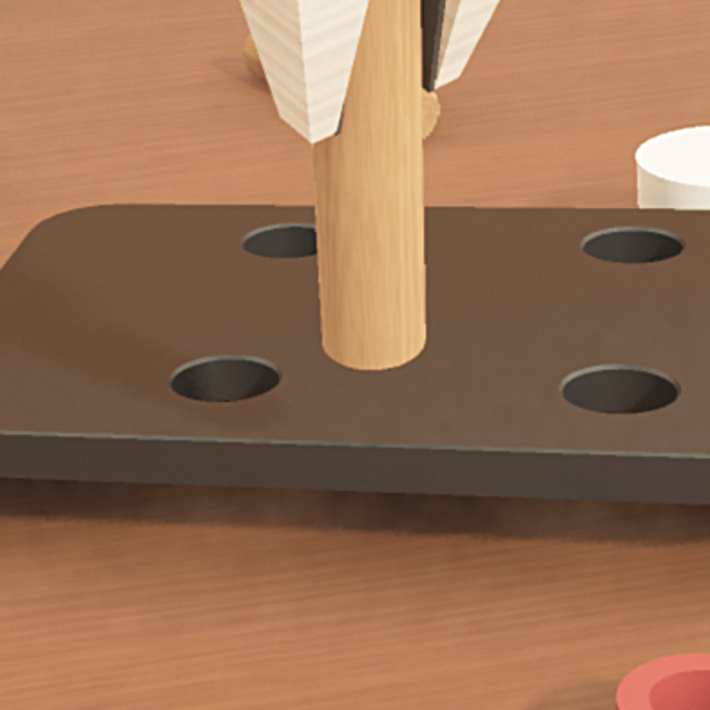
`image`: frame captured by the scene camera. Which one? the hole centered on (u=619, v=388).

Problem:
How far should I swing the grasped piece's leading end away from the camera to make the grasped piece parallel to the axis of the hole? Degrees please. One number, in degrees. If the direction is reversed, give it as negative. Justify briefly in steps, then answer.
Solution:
If it were straight, the grasped piece would be seen about 67° from end-on
It's seen about 55° from end-on
Its back end leans 67 - 55 = 12° nearer to the camera, so its leading end points further from the camera
Answer: -12
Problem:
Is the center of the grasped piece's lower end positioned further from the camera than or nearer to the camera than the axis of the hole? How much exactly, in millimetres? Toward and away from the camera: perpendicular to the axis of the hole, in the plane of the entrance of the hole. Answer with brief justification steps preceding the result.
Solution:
Leading end at (373, 344), hole at (619, 388)
Gap along the axis ≈ 19.4 mm
Pushed straight in, it lands at (376, 476)
Its miss has a component of 87.3 px nearer to the camera
Scale that way ≈ 3.09 px/mm
Offset = 87.3 / 3.09 = 28.3 mm
Answer: nearer, 28.3 mm
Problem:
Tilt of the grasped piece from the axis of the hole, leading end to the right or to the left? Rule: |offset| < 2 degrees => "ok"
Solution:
ok
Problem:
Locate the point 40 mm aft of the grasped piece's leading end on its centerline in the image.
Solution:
(364, 66)
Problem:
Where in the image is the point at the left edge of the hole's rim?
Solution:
(562, 388)
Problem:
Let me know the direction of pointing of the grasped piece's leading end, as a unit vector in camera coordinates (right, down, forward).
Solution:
[0.09, 0.75, 0.66]
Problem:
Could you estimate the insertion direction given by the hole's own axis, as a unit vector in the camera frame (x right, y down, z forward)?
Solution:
[0.07, 0.87, 0.49]
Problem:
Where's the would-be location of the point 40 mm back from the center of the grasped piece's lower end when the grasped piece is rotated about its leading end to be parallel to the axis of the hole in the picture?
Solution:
(367, 40)
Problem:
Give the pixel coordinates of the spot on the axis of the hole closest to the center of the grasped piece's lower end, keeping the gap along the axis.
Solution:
(624, 261)
